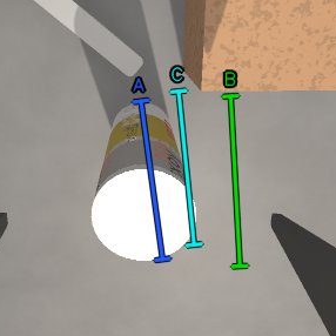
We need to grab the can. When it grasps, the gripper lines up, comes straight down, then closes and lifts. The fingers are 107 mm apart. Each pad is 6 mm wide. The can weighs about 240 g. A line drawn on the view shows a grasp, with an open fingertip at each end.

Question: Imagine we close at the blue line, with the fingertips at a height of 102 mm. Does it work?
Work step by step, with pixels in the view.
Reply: Open fingertips: (141, 101) and (162, 259)
Way in: clear.
The fingers overlap it by 32 mm from their tips.
Width at the pads: 52 mm
Once gripped, the pads press on it head-on.
Weight: about 240 g
Center of mass: (142, 160), 6 mm horizontally from the middle of where it's gripped
The pads can hold that.
Answer: Yes
